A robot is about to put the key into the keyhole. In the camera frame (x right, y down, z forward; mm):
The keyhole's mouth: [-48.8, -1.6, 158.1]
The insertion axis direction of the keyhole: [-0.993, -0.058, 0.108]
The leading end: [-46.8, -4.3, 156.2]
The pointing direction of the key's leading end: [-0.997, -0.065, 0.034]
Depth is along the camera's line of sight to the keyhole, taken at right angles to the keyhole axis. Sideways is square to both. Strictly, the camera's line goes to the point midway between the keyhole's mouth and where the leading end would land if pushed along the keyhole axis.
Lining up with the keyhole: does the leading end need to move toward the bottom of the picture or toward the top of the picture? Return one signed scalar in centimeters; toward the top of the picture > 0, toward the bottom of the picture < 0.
-0.3

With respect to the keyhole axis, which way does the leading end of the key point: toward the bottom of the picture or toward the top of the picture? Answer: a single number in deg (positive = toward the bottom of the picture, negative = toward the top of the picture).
0

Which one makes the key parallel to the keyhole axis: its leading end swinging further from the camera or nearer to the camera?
further

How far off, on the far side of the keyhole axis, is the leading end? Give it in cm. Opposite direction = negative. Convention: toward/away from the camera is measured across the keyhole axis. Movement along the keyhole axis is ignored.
-0.2
